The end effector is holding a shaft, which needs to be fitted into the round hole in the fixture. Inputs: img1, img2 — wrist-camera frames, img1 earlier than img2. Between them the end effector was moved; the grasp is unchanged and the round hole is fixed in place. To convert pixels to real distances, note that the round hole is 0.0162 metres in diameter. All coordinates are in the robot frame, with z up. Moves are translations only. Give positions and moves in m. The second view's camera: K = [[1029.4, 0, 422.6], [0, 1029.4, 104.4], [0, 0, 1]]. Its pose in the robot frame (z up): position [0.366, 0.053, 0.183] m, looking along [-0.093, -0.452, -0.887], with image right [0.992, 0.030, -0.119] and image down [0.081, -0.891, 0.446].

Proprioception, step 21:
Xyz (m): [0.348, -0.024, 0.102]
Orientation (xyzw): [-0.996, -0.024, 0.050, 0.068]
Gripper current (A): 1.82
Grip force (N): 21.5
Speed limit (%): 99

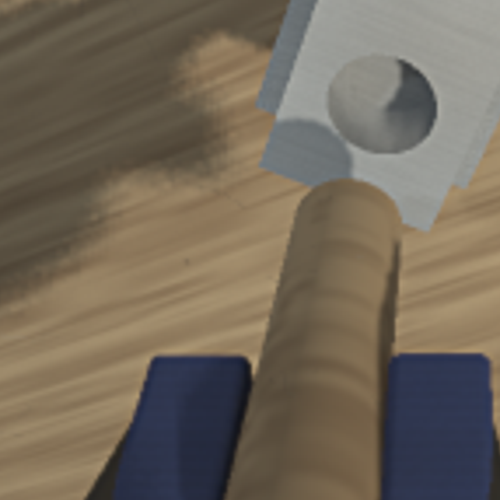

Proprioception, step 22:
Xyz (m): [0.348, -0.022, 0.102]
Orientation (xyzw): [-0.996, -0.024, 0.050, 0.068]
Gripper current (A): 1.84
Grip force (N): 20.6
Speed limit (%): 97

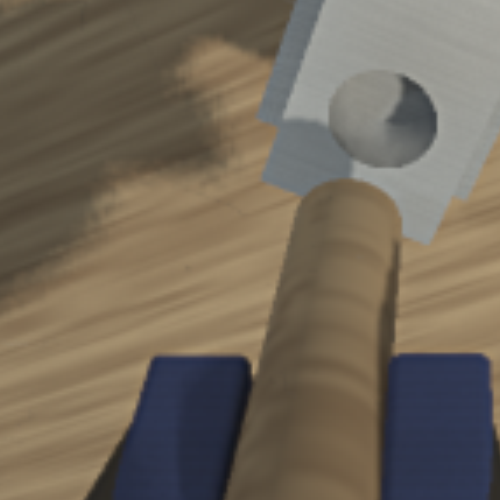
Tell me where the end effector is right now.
[0.348, -0.022, 0.102]
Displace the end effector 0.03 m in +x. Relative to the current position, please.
[0.030, 0.000, 0.000]
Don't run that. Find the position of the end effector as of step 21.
[0.348, -0.024, 0.102]
